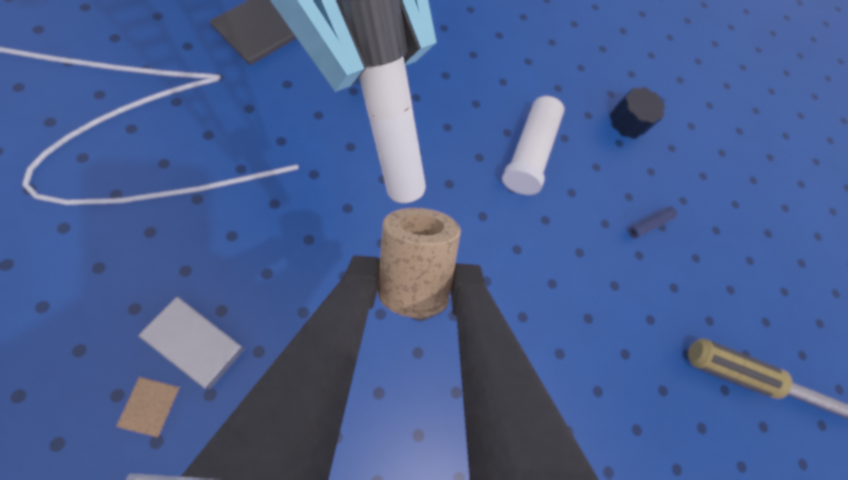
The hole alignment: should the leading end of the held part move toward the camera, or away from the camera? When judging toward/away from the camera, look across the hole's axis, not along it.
Away

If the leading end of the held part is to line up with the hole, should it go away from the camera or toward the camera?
Away

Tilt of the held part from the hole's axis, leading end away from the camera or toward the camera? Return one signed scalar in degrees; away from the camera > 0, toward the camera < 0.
13
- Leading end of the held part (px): [407, 192]
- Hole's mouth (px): [422, 224]
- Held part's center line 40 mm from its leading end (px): [370, 14]
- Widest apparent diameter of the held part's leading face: 34 px
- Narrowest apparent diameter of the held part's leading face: 19 px
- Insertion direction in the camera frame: [-0.11, 0.87, 0.48]
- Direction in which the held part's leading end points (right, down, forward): [0.15, 0.75, 0.65]
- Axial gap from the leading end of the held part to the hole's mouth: 11.7 mm
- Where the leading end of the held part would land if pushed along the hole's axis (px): [402, 234]
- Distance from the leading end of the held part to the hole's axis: 8.3 mm
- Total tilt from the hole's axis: 19°
